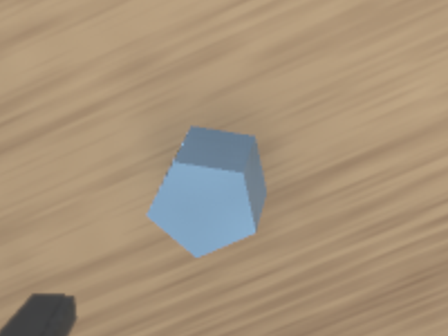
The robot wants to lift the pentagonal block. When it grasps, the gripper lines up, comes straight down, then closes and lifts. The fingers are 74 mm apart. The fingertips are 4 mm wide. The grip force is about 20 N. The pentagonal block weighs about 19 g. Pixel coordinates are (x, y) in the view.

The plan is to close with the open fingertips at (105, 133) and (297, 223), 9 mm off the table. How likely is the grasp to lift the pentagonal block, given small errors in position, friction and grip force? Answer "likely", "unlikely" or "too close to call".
likely
